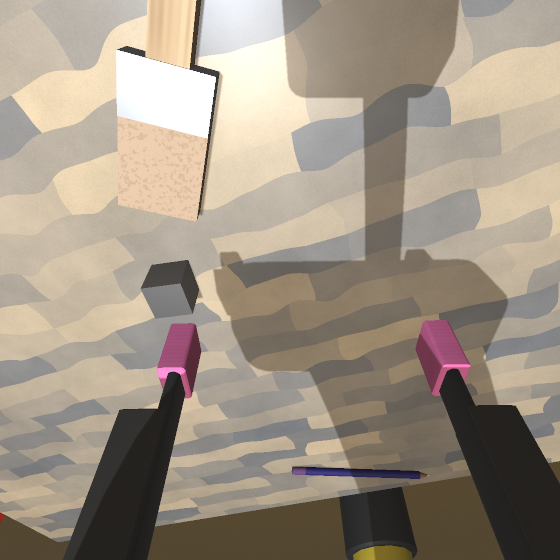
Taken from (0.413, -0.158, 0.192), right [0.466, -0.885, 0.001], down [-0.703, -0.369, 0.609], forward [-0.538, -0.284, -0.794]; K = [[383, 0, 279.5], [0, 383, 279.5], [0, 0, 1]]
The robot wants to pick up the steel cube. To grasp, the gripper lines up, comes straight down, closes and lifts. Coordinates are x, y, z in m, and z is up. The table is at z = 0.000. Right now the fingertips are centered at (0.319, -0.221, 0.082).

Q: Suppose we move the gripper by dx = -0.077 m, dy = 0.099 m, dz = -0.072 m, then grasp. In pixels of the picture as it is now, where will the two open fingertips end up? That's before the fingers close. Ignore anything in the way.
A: (15, 275) and (165, 273)

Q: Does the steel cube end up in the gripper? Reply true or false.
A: false
